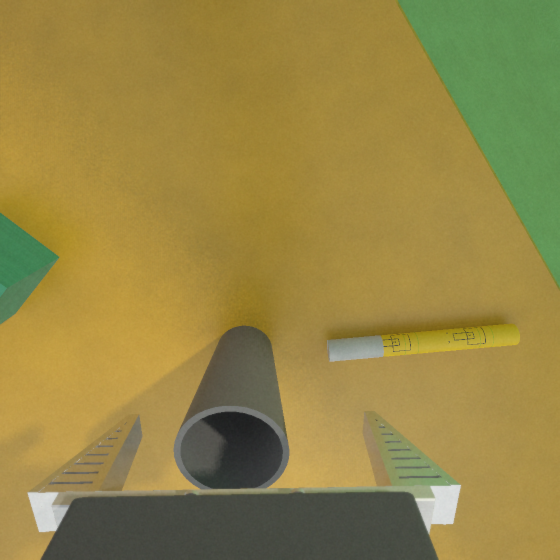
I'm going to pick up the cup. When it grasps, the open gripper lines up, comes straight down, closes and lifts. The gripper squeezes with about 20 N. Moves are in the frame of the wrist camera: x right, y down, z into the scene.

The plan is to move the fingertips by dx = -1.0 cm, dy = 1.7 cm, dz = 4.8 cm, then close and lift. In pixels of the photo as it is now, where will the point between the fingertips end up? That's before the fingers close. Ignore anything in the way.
[241, 424]

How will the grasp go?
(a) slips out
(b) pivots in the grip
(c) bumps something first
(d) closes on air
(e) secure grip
e

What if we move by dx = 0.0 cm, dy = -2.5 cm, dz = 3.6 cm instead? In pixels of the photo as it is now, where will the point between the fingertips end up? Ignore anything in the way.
[257, 352]

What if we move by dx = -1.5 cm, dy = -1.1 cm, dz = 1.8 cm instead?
[225, 387]
